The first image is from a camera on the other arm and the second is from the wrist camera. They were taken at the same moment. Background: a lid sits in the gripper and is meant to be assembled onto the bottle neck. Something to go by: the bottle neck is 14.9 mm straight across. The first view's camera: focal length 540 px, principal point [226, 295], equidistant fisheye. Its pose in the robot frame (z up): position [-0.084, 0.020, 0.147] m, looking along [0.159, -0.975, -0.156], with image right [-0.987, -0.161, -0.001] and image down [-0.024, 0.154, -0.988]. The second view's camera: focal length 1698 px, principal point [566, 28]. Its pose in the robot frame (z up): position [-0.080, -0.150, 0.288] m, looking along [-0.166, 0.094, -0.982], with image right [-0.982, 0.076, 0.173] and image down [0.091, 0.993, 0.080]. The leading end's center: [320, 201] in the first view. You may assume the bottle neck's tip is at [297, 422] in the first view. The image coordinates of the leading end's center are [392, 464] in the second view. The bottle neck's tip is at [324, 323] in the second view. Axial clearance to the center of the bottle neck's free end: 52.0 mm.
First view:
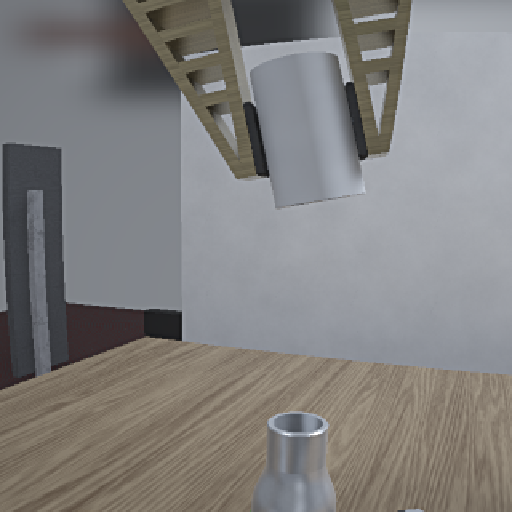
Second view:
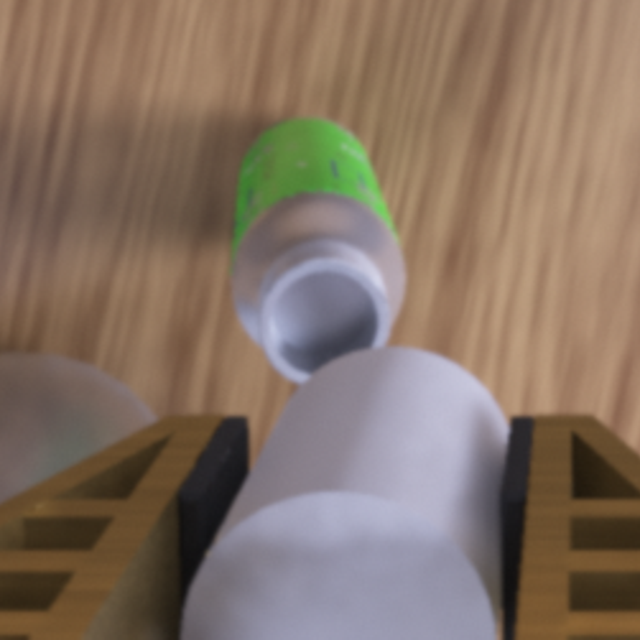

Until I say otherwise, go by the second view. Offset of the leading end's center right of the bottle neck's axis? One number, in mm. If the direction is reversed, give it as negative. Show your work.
Leading end at [392, 464], bottle neck at [324, 323]
Gap along the axis ≈ 52.0 mm
Pushed straight on, it lands at [359, 312]
Its miss has a component of 34.6 px right
Scale that way ≈ 8.91 px/mm
Offset = 34.6 / 8.91 = 3.9 mm
=> 3.9
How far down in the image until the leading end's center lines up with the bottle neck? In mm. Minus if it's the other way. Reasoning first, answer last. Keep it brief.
Leading end at [392, 464], bottle neck at [324, 323]
Gap along the axis ≈ 52.0 mm
Pushed straight on, it lands at [359, 312]
Its miss has a component of 10.1 px up in the image
Scale that way ≈ 8.68 px/mm
Offset = 10.1 / 8.68 = 1.2 mm
=> 1.2
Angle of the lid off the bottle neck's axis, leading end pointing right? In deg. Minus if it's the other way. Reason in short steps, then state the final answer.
Leading end at [392, 464]
30 mm back along its center line: [341, 632]
If it were straight, that would be at [425, 616]
The difference has a component of 83.7 px left
At about 15.28 px/mm, that's 83.7 / 15.28 = 5.5 mm
Its rear end leans asin(5.5 / 30) = 11° that way, so its leading end points right
=> 11
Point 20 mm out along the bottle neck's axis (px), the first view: [300, 342]
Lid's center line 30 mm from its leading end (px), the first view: [295, 72]
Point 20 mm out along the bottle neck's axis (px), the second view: [331, 373]
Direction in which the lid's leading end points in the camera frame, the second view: [0.01, -0.11, 0.99]
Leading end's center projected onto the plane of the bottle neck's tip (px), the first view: [314, 422]
